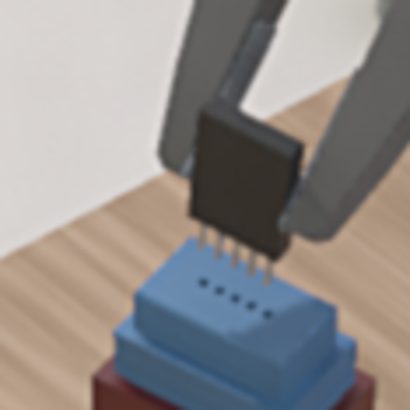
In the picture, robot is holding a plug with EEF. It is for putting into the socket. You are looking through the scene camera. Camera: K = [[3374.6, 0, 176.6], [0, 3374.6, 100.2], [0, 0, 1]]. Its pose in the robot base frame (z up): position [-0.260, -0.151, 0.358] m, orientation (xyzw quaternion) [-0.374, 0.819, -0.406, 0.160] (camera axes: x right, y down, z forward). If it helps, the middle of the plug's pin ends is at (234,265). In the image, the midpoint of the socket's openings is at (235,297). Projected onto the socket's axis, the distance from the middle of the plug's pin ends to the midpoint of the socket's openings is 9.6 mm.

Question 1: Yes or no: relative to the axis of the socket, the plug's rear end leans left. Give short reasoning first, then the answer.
Tip at (234,265)
20 mm back along its center line: (247,158)
If it were straight, that would be at (235,151)
The difference has a component of 12.3 px right
At about 8.0 px/mm, that's 12.3 / 8.0 = 1.5 mm
Its rear end leans asin(1.5 / 20) = 4° that way, so its tip points left
Final answer: no

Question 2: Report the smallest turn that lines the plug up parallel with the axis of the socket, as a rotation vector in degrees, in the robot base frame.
[-1, 5, 0]

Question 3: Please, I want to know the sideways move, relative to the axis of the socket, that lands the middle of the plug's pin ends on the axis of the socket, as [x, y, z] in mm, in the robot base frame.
[2.5, -2.7, 0.2]

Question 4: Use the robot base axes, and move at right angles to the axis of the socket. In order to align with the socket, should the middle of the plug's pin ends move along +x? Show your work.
Move right ≈ 0.2 mm, along [-0.69, -0.73, 0.04]
Move to the far side ≈ 3.7 mm, along [0.73, -0.68, 0.06]
x: 0.2 × -0.69 + 3.7 × 0.73 = 2.6 mm
Final answer: yes

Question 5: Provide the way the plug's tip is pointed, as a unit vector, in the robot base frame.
[0.11, -0.05, -0.99]

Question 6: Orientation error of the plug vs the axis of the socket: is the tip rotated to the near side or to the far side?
far side

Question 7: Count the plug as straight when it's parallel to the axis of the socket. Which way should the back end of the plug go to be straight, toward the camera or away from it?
Away from the camera, by 3°.

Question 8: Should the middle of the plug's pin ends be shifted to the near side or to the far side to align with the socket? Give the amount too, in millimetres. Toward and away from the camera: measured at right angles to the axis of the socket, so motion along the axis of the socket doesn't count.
far side, 3.7 mm

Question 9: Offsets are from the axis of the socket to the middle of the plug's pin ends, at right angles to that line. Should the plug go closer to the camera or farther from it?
Farther
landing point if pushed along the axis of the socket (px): (233,317)
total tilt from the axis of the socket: 5°
